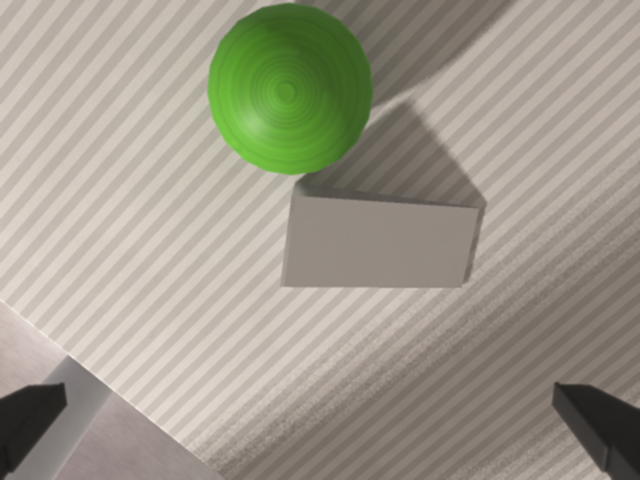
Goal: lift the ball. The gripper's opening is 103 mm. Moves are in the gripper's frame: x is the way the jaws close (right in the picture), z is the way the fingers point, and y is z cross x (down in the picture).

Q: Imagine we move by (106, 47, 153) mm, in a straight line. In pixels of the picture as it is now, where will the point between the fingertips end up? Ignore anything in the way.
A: (525, 313)

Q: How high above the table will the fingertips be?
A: 23 mm

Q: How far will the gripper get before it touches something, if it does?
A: All the way

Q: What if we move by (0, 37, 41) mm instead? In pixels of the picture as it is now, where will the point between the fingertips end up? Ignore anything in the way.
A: (312, 429)

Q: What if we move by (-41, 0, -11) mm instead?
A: (97, 422)
